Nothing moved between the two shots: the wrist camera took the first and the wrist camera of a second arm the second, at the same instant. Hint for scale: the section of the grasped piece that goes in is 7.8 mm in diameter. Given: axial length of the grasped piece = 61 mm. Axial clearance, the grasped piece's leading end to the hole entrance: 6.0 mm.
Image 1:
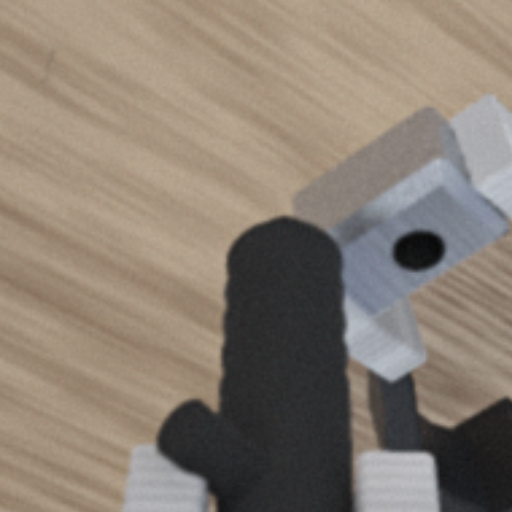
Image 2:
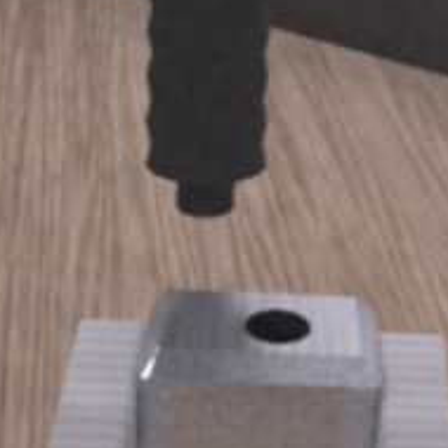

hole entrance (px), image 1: [418, 250]
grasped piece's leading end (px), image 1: [284, 237]
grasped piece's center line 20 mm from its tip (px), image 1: [284, 334]
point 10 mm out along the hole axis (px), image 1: [427, 296]
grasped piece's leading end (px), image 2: [205, 207]
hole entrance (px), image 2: [277, 326]
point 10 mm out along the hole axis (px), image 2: [282, 249]
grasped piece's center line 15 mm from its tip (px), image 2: [207, 99]
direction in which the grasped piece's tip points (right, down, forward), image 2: [-0.03, 0.98, 0.21]
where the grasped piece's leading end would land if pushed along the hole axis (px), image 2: [203, 248]
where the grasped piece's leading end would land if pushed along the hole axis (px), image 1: [282, 210]

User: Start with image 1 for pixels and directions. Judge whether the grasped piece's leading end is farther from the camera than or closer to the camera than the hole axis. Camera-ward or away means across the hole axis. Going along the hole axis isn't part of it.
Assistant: closer

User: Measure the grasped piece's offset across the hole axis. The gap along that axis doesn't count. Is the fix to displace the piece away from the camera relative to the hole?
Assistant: Yes

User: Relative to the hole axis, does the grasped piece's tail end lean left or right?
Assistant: left

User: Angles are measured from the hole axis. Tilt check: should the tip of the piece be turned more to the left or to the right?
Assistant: left

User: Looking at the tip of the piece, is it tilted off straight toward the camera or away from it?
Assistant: Away

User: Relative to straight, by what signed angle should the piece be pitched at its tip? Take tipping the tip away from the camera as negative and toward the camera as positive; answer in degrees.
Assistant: +2°
